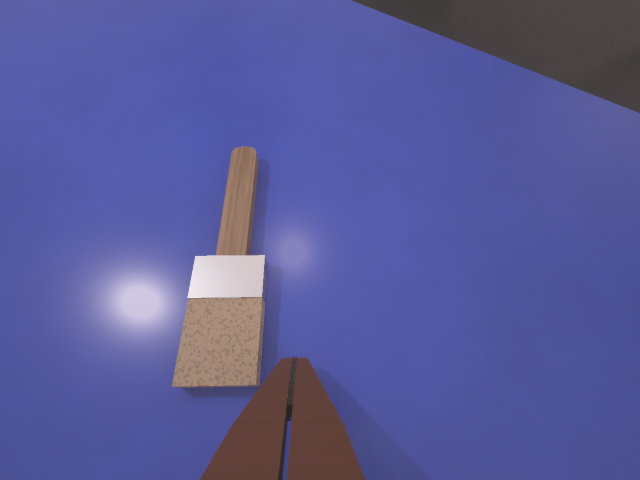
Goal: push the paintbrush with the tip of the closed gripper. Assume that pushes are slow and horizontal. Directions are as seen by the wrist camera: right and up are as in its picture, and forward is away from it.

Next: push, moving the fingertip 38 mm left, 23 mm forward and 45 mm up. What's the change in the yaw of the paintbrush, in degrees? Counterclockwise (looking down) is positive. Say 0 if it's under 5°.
-14

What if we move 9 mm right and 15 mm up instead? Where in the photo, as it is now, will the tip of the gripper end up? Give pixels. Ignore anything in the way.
(311, 334)

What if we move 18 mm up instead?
(294, 328)

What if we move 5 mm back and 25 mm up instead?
(294, 317)

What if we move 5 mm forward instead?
(295, 359)
